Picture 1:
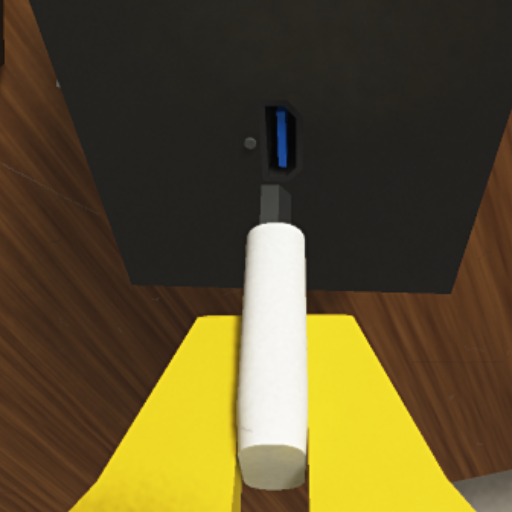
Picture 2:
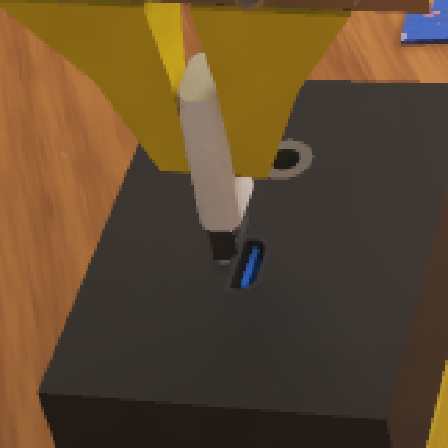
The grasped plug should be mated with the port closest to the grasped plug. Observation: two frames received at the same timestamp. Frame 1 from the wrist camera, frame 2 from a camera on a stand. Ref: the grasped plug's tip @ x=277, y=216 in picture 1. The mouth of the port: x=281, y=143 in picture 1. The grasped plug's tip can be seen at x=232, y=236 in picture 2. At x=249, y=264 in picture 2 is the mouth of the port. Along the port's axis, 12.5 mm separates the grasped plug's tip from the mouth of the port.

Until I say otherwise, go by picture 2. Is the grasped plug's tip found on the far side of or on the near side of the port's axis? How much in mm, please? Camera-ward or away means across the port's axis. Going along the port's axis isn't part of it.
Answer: 4.5 mm to the near side
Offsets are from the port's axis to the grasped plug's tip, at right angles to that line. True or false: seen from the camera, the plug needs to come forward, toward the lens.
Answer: False
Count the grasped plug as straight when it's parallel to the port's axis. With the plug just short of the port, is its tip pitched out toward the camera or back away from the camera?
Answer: Back away from the camera
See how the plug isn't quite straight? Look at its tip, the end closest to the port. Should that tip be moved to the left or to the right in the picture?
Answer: Right
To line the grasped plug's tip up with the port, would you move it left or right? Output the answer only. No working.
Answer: Right
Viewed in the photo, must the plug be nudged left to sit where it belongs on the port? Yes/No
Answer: No
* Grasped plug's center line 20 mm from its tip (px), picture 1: x=275, y=315
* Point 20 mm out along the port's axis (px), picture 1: x=274, y=227
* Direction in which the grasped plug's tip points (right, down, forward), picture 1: [-0.01, -0.81, 0.59]
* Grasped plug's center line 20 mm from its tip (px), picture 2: x=219, y=164
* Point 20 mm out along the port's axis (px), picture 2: x=232, y=193
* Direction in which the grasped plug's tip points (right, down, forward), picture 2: [0.19, 0.74, 0.65]
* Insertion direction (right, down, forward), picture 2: [0.23, 0.75, 0.62]
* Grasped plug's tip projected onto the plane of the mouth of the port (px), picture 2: x=243, y=280
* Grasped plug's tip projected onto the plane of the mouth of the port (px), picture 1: x=281, y=166
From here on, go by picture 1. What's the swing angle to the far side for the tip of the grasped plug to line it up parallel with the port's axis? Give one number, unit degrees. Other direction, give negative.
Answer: 0
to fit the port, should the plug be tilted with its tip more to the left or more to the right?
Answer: right
